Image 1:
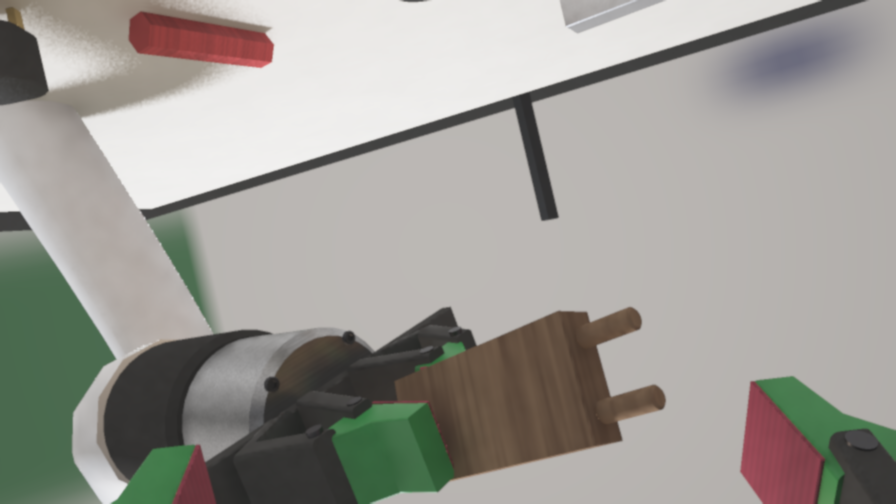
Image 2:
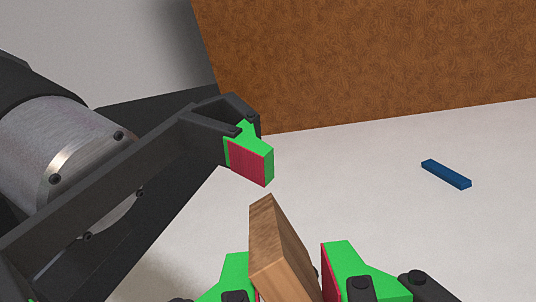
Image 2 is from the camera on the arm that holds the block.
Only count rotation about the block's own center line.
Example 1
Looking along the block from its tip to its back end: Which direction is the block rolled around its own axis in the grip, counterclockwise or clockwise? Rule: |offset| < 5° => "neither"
Clockwise

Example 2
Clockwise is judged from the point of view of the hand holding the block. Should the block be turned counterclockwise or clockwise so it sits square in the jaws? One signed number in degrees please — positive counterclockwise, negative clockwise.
-25.9

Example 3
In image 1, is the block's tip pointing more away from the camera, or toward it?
Toward

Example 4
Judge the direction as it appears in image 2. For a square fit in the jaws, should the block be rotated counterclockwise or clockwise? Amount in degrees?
25.9° clockwise
